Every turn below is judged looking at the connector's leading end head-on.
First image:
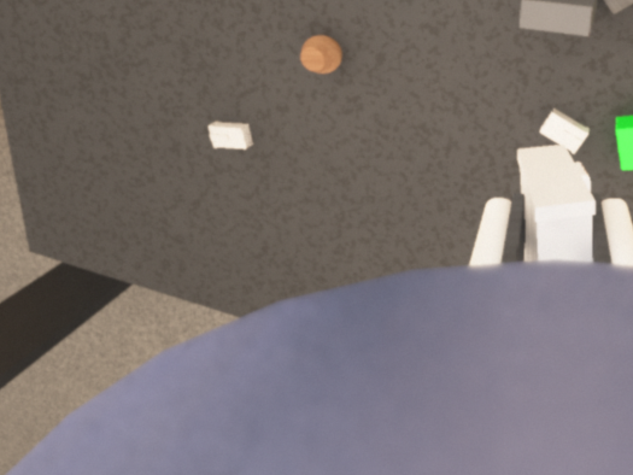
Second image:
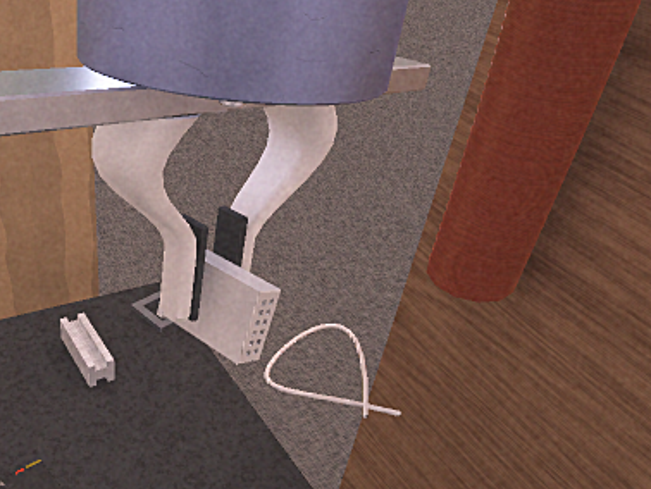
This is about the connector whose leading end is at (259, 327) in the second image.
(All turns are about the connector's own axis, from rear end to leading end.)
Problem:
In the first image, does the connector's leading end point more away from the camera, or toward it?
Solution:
away
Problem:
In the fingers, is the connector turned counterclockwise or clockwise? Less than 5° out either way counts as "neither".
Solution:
clockwise
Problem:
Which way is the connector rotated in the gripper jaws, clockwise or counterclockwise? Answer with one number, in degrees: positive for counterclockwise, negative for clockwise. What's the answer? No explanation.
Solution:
-11
